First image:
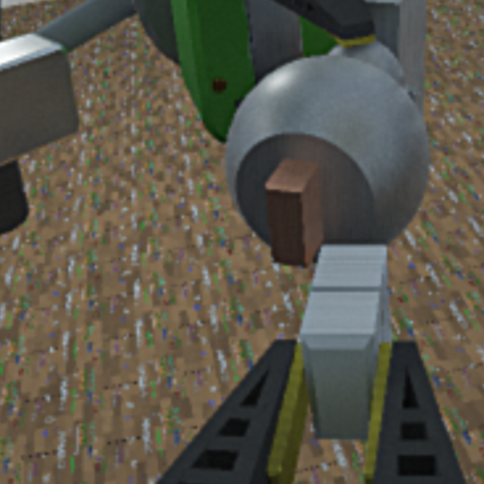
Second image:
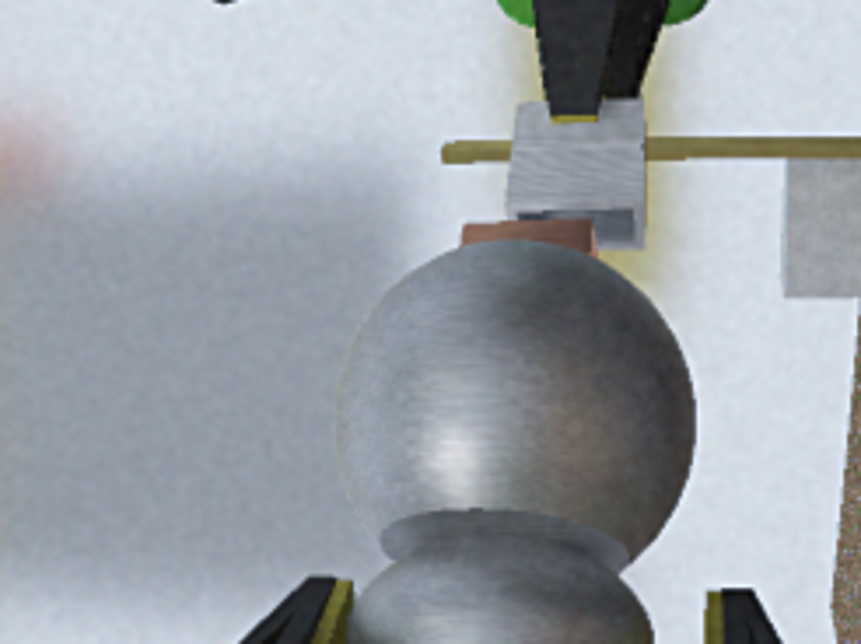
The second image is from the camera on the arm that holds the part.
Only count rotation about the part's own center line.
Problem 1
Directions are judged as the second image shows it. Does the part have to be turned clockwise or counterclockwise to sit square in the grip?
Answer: Clockwise
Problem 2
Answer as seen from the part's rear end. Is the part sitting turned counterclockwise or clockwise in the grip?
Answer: Counterclockwise
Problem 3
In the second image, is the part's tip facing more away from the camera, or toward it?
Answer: Away
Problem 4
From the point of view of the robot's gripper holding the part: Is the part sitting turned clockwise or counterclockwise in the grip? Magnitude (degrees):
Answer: Counterclockwise, 3 degrees
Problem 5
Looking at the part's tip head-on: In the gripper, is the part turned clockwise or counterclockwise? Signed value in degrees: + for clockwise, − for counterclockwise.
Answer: 3
